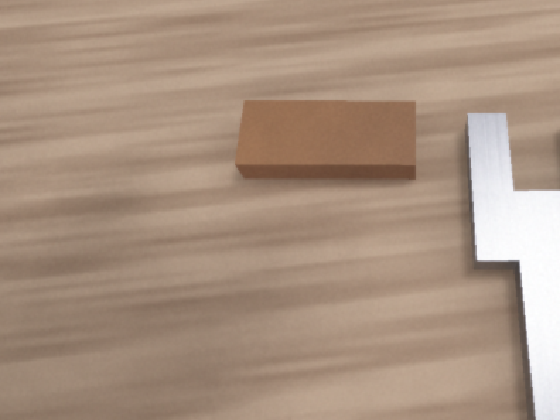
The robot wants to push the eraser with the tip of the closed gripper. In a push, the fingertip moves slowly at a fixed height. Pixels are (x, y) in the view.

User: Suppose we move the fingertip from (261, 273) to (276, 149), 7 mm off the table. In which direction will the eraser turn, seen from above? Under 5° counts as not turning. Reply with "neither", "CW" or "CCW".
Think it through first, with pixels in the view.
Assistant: In the view, it goes mostly up.
The center of mass is at (329, 139).
The push's line passes left of the center of mass.
Pushing up, left of the center of mass, turns it clockwise.
Answer: CW
